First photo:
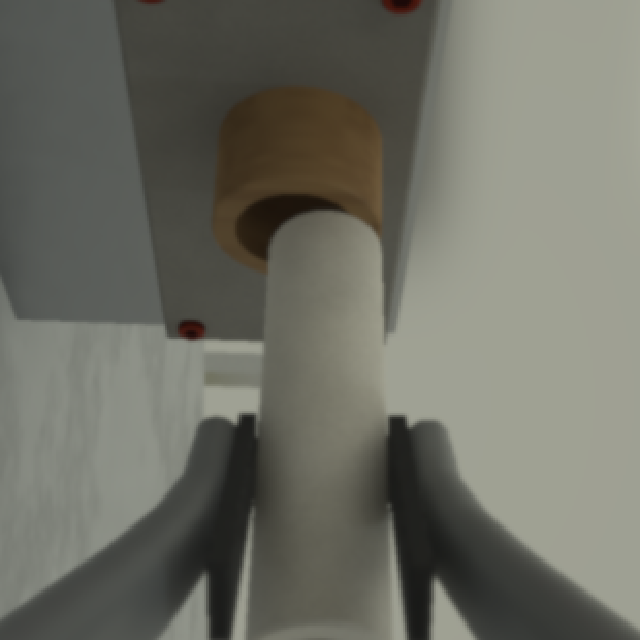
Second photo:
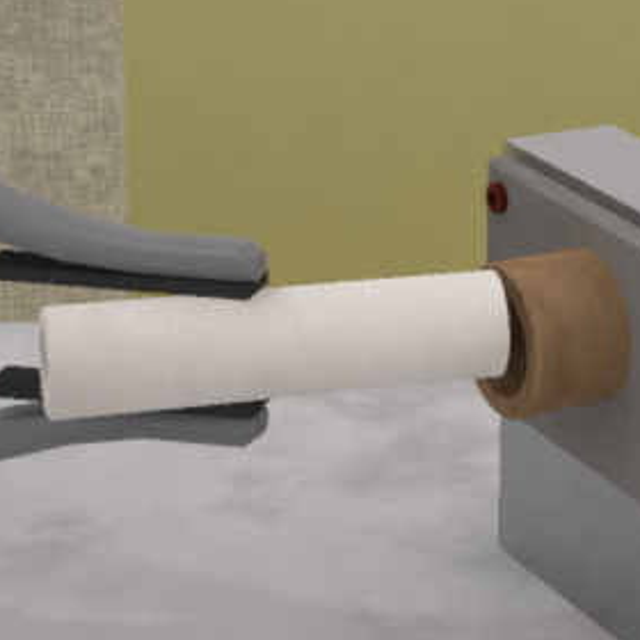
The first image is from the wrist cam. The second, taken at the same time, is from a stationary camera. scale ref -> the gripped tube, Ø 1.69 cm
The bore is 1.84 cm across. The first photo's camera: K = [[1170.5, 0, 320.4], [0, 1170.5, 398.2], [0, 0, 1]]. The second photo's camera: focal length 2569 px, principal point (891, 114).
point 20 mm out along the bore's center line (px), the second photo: (385, 364)
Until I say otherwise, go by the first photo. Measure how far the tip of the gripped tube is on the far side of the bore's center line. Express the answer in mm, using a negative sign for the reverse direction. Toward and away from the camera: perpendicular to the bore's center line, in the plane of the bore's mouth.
+2.5
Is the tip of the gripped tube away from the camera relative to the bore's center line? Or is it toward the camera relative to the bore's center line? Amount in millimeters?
2.5 mm away
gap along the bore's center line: 2.1 mm
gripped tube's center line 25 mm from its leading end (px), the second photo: (337, 337)
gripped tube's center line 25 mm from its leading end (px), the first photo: (323, 376)
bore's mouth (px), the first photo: (296, 232)
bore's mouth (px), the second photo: (499, 342)
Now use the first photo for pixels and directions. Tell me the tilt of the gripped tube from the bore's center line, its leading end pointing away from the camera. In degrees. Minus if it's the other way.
+14
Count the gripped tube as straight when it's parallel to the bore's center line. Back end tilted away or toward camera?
toward
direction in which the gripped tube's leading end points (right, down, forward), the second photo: [0.92, -0.06, 0.39]
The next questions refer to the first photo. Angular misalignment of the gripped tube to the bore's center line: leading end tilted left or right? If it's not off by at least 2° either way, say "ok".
ok
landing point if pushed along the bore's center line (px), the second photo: (507, 320)
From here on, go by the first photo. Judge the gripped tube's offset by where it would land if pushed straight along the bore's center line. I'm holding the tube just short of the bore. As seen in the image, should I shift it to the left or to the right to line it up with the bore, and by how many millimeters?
To the left, 4.4 mm
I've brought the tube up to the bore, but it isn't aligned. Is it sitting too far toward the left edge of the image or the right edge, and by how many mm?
The right edge, 4.4 mm
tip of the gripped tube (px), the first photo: (325, 254)
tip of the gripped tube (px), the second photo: (495, 323)
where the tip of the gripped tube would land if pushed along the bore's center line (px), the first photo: (325, 243)
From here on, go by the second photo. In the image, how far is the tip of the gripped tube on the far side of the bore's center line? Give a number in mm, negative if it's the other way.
-4.1
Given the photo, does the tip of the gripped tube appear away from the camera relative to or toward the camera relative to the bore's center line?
toward
